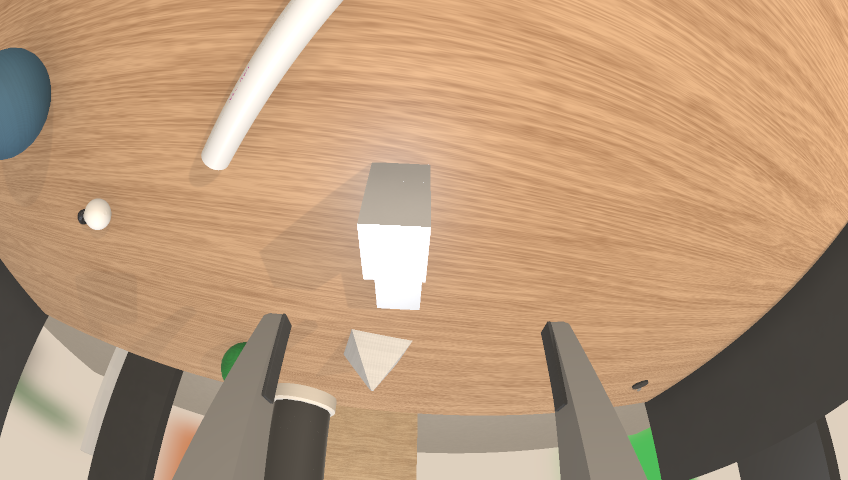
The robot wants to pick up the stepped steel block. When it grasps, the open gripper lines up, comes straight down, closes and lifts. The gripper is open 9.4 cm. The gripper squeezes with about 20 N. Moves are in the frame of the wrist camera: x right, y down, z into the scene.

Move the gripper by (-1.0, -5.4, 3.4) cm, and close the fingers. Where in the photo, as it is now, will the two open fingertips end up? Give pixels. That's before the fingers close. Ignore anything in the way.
(297, 187) and (500, 192)

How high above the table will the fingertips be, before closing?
1.4 cm

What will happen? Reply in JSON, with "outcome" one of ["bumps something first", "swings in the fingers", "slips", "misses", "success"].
{"outcome": "success"}

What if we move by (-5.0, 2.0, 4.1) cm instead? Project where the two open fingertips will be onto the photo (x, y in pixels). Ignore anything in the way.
(237, 332) and (412, 347)
